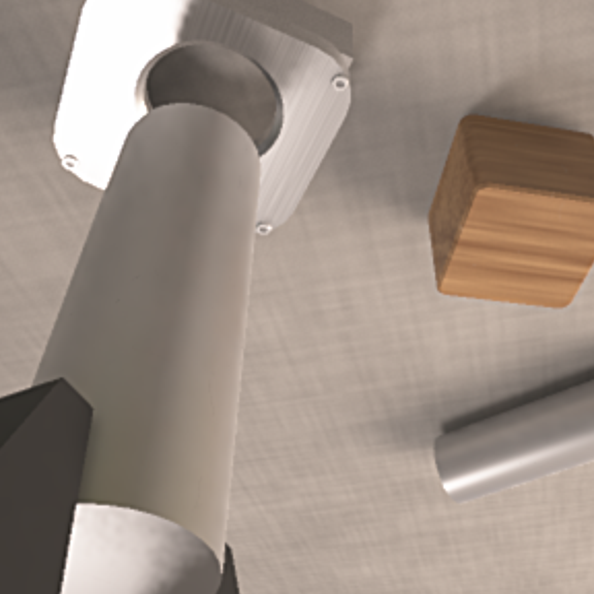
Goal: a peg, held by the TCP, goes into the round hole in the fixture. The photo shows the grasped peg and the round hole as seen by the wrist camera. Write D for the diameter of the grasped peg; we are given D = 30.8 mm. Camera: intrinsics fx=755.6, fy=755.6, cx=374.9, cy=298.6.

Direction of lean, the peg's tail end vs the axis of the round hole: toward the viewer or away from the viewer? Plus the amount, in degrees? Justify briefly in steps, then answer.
If it were straight, the peg would be seen about 38° from end-on
It's seen about 33° from end-on
Its tail end leans 38 - 33 = 5° toward the viewer, so its tip points away from the viewer
Final answer: Toward, 5°
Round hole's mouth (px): [209, 109]
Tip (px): [191, 166]
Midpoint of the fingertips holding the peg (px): [122, 479]
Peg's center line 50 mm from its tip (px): [157, 317]
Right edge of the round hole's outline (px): [274, 126]
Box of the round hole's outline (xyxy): [142, 48, 275, 163]
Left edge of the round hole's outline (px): [142, 91]
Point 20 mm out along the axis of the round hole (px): [199, 157]
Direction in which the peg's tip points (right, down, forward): [-0.06, -0.66, 0.75]
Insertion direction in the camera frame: [-0.04, -0.73, 0.69]
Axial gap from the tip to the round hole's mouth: 24.7 mm
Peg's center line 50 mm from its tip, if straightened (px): [155, 335]
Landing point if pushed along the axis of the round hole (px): [204, 106]
